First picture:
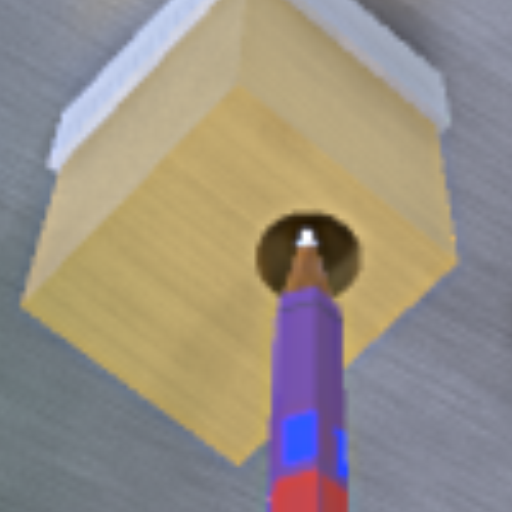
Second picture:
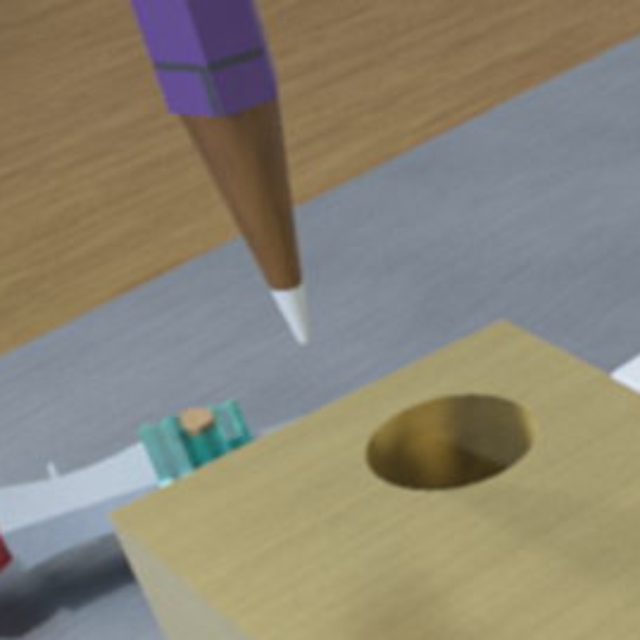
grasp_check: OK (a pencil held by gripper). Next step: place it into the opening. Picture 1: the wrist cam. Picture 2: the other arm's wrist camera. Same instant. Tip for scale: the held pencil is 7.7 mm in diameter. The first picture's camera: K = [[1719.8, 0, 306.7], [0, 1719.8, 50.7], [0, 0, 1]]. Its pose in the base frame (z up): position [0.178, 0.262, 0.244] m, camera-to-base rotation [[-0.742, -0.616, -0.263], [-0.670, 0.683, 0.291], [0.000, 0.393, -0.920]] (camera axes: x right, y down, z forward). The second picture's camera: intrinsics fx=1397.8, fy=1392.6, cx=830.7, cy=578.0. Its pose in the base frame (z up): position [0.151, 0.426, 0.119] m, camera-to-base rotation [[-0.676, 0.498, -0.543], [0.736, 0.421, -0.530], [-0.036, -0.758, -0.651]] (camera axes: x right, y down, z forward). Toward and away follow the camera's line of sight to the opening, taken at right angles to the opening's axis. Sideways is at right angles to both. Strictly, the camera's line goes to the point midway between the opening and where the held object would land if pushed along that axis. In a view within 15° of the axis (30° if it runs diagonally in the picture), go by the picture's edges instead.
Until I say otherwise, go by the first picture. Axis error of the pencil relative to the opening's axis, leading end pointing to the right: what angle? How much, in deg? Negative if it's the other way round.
0

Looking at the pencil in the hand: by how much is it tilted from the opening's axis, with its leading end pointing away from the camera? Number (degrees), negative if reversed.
0

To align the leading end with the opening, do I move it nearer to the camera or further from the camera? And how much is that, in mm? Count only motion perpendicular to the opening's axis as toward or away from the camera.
further, 9 mm

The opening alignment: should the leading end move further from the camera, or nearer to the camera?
further
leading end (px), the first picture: [307, 232]
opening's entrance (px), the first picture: [308, 258]
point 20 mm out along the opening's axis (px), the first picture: [308, 346]
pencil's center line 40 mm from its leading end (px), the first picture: [307, 436]
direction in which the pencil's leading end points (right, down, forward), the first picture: [0.00, -0.39, 0.92]
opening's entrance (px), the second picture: [451, 440]
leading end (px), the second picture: [304, 339]
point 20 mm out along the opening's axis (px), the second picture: [390, 202]
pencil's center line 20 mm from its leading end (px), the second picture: [217, 71]
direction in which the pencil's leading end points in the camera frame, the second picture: [0.04, 0.76, 0.65]
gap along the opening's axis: 9 mm
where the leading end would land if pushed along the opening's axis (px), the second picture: [338, 444]
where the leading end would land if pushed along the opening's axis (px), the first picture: [307, 194]

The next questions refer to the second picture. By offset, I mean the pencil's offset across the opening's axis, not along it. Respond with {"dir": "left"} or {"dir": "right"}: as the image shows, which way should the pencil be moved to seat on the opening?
{"dir": "right"}
